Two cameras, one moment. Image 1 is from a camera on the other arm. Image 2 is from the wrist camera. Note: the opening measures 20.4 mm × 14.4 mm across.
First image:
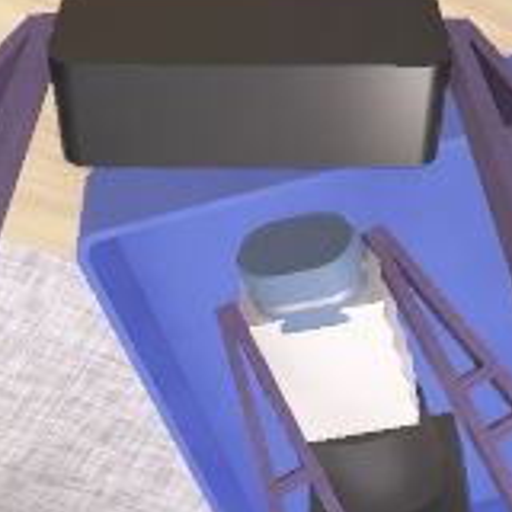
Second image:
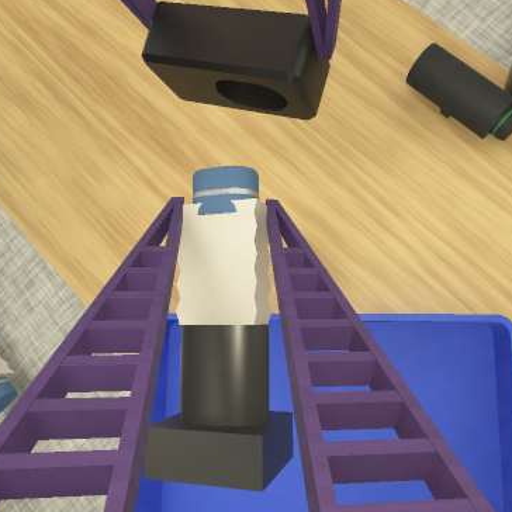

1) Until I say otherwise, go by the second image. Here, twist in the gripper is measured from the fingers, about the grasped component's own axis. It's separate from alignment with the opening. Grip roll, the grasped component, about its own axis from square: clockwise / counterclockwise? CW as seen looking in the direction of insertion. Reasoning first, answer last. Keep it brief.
Across its tip, its midline runs from (197, 176) to (255, 170)
Square in the fingers, that would run from (193, 172) to (257, 174)
So it's rolled about 23° counterclockwise
Answer: Counterclockwise
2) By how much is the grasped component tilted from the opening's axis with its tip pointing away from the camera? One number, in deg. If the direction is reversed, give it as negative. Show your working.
If it were straight, the grasped component would be seen about 78° from end-on
It's seen about 72° from end-on
Its tail end leans 78 - 72 = 6° closer to the camera, so its tip points farther from the camera
Answer: 6
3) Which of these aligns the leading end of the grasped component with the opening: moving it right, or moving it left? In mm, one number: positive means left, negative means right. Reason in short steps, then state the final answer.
Tip at (225, 173), opening at (251, 96)
Gap along the axis ≈ 22.5 mm
Pushed straight in, it lands at (249, 94)
Its miss has a component of 2.5 px left
Scale that way ≈ 3.76 px/mm
Offset = 2.5 / 3.76 = 0.7 mm
Answer: -0.7
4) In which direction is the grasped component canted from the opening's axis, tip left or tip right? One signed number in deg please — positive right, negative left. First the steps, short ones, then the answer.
Tip at (225, 173)
50 mm back along its center line: (224, 365)
If it were straight, that would be at (172, 356)
The difference has a component of 51.0 px right
At about 3.91 px/mm, that's 51.0 / 3.91 = 13.0 mm
Its tail end leans asin(13.0 / 50) = 15° that way, so its tip points left
Answer: -15
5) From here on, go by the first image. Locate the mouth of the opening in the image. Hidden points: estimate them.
(300, 114)
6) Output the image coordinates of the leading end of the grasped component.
(294, 243)
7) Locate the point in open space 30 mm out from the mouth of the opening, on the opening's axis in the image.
(294, 276)
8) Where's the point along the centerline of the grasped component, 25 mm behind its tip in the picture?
(335, 352)
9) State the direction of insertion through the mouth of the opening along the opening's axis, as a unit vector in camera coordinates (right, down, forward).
[0.04, -0.78, -0.63]
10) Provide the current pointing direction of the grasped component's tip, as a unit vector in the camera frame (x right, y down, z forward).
[-0.24, -0.74, -0.63]
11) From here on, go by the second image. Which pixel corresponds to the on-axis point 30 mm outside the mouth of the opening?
(220, 202)
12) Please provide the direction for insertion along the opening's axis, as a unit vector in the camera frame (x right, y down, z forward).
[0.27, -0.96, 0.05]
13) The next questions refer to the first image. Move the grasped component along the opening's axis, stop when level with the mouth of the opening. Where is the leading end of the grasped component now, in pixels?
(298, 118)
